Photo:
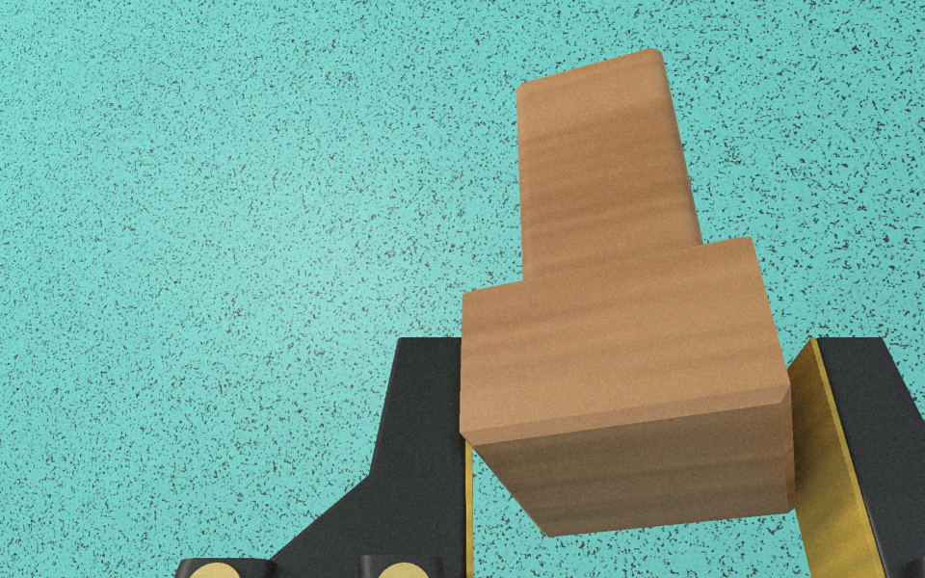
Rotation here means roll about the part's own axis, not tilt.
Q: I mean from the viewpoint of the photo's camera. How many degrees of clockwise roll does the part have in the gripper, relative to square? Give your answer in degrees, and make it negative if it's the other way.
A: -20

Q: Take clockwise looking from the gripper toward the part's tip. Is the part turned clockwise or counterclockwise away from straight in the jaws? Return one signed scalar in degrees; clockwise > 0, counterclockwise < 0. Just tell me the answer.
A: -20

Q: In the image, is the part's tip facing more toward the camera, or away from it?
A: away
